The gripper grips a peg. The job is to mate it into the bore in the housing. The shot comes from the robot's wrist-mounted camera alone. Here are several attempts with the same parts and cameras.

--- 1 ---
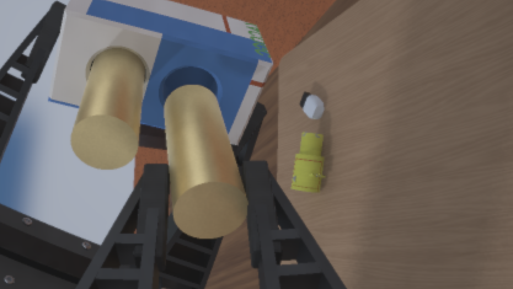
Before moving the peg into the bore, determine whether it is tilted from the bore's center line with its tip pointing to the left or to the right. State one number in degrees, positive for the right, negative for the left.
-3.2
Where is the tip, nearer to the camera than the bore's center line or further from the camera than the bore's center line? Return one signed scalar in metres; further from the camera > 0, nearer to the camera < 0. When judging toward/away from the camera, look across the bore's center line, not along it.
0.0023
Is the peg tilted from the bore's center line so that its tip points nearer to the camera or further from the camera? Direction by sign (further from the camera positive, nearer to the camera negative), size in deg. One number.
3.5
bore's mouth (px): (190, 93)
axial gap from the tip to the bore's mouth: 0.0069 m

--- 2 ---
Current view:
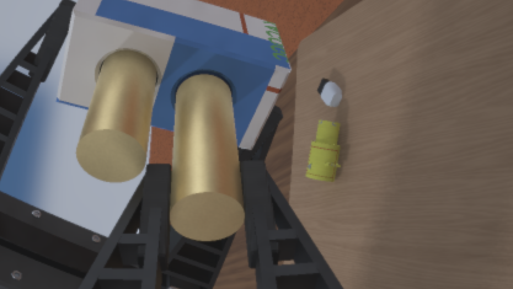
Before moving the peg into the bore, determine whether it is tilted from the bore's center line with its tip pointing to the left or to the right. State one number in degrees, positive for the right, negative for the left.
0.0
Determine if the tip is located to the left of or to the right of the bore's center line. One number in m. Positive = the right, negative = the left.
0.0000
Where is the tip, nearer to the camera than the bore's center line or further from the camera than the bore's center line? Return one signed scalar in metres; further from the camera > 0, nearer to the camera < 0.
0.0000
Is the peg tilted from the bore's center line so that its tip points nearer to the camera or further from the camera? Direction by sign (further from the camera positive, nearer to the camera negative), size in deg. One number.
0.0
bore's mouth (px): (203, 97)
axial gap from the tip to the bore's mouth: 0.0001 m

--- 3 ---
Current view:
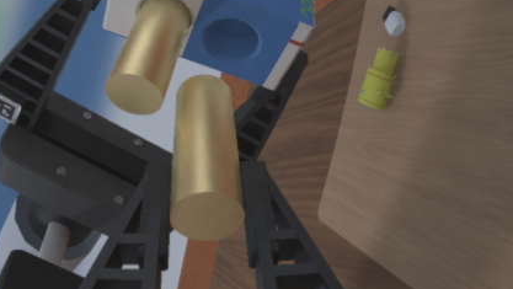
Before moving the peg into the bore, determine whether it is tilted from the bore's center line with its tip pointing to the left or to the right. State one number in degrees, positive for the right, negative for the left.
-9.4
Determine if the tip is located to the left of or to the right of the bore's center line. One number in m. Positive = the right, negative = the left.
-0.0050
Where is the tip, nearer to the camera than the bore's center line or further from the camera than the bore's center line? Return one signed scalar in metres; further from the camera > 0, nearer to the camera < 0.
0.0041
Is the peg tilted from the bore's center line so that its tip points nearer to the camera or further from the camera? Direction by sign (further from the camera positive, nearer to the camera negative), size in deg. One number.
15.4
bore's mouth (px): (231, 41)
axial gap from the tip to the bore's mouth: 0.0267 m

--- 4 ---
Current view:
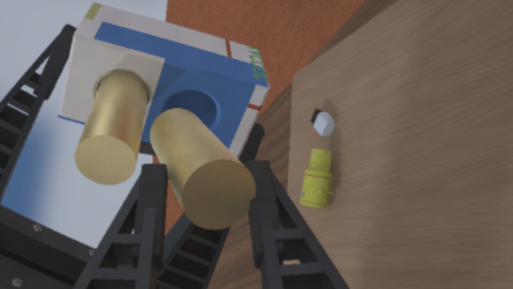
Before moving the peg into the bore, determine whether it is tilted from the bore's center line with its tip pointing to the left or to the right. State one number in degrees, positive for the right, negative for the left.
-12.7
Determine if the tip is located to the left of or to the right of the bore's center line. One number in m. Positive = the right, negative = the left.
-0.0049
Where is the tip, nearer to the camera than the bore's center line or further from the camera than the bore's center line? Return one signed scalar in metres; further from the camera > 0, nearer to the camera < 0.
-0.0002
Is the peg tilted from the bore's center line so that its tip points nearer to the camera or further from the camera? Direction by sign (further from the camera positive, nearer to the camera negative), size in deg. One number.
17.9
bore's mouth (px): (190, 114)
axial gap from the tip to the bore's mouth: 0.0140 m

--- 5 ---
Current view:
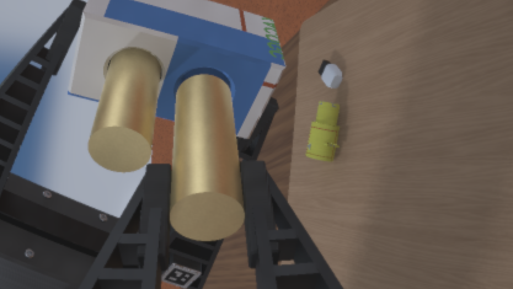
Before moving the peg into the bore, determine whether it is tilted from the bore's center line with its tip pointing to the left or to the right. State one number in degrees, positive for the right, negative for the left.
-0.7
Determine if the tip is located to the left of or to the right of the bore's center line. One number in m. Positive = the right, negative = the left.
-0.0003
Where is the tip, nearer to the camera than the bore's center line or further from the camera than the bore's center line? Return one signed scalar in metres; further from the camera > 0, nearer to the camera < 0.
-0.0059
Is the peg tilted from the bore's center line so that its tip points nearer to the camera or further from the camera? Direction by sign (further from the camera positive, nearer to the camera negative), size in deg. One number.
3.3
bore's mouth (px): (204, 91)
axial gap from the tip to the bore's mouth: 0.0115 m

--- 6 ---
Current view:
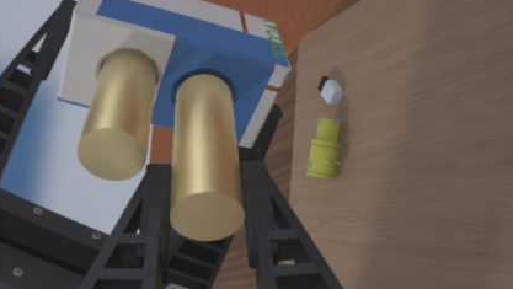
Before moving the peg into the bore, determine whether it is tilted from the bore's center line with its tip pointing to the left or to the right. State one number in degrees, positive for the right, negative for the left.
-0.1
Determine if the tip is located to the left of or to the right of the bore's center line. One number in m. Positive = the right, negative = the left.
0.0000
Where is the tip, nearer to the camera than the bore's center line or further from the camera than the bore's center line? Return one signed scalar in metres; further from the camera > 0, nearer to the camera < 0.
-0.0003
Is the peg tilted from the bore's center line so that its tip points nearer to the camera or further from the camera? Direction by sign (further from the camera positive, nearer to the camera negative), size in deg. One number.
0.4
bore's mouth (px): (203, 96)
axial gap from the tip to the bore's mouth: 0.0013 m

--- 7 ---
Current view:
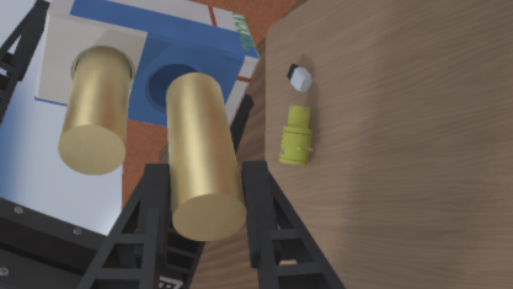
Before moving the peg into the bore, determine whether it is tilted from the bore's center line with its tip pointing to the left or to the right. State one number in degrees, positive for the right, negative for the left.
0.0
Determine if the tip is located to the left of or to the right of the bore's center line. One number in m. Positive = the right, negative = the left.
0.0056
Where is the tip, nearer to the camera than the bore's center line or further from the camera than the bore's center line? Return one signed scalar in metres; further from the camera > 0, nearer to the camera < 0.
-0.0015
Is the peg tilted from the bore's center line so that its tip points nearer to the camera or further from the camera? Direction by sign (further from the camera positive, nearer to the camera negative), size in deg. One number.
0.0
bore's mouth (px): (176, 89)
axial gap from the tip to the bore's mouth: 0.0071 m

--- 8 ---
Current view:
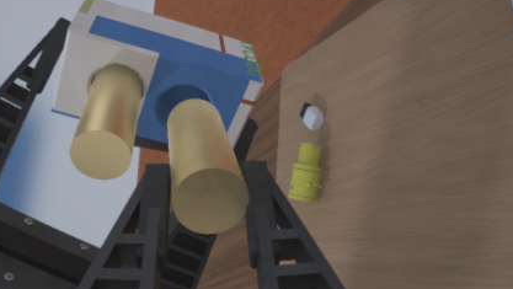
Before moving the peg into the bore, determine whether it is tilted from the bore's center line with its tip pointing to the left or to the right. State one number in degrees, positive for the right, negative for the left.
-3.5
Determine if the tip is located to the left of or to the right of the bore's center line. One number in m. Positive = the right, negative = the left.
0.0035
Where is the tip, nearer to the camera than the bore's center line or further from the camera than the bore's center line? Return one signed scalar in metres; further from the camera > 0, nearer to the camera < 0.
-0.0021
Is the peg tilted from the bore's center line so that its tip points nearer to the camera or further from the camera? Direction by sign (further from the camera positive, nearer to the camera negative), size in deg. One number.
12.8
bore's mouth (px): (184, 109)
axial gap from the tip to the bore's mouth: 0.0135 m
